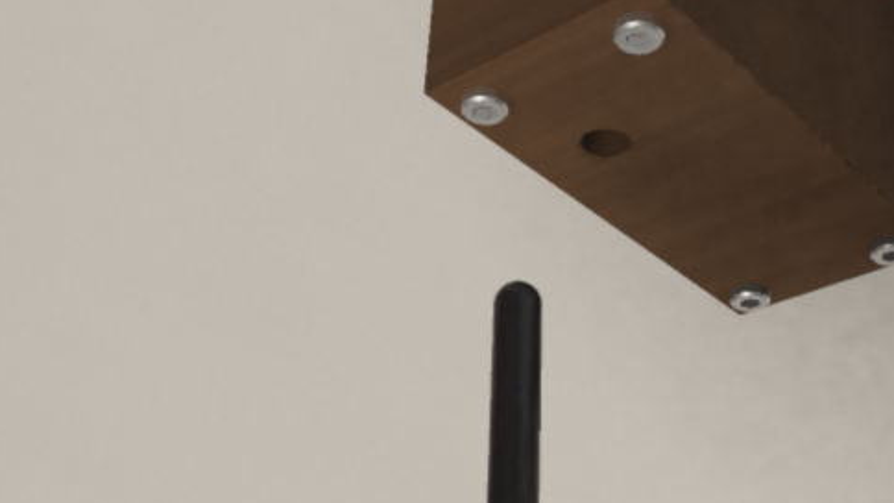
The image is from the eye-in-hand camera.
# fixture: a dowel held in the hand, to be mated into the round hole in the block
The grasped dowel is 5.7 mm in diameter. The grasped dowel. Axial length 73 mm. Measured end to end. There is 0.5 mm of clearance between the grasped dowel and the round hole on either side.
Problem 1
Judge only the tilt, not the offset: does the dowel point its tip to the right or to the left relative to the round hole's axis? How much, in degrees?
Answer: Left, 1 degree
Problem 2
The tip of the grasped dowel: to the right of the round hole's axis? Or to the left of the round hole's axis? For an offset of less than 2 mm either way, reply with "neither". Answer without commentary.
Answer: Left
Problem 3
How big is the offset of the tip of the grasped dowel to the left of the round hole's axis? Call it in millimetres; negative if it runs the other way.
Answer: +10.1
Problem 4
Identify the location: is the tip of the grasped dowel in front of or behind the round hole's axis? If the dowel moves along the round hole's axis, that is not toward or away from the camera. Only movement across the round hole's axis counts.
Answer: In front
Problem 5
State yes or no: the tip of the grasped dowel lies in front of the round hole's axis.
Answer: Yes
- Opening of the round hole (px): (605, 146)
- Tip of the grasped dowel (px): (518, 283)
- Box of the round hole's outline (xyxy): [580, 131, 630, 160]
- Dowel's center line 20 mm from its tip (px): (514, 444)
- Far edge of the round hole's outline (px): (604, 160)
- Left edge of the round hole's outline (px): (580, 145)
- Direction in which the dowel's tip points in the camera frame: [0.01, -0.87, 0.49]
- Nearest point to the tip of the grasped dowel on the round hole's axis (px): (602, 327)
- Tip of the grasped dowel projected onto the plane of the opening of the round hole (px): (527, 97)
